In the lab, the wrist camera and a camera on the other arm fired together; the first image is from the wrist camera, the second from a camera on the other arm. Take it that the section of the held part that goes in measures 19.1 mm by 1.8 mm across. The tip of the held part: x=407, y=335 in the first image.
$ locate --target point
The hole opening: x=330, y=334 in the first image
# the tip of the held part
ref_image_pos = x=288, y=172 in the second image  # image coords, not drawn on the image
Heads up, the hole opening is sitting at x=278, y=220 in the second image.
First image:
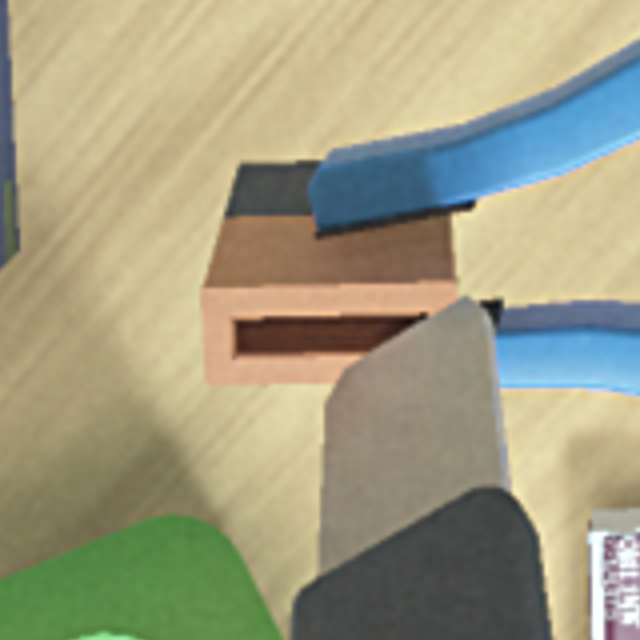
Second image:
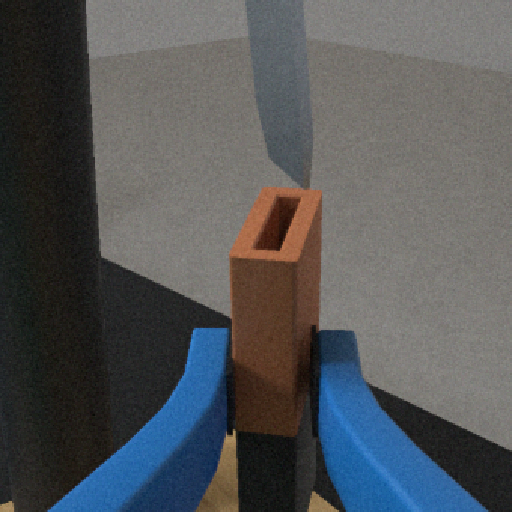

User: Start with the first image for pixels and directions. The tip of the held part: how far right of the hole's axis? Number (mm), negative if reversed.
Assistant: 8

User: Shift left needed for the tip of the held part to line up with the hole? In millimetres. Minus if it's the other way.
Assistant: 8

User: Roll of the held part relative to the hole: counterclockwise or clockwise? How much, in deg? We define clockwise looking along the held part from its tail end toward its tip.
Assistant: 31 degrees counterclockwise

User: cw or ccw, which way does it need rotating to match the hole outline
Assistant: cw

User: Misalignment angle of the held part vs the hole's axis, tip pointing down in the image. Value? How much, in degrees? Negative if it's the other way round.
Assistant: -5

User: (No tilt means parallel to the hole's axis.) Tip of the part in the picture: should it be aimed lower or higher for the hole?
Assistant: lower

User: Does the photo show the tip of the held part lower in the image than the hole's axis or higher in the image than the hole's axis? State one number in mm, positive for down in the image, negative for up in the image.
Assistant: -3

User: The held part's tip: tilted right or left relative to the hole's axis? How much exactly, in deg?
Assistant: 1 degree left
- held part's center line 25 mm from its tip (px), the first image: x=409, y=427
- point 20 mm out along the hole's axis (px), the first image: x=325, y=386
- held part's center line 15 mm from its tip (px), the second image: x=279, y=74
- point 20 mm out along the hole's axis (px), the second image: x=278, y=104
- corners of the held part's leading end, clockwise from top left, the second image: x=268, y=158, x=274, y=157, x=309, y=188, x=303, y=189
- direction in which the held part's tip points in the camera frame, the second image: [0.10, 0.84, 0.54]
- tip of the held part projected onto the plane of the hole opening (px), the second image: x=288, y=244
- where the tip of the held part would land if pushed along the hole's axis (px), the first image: x=406, y=305
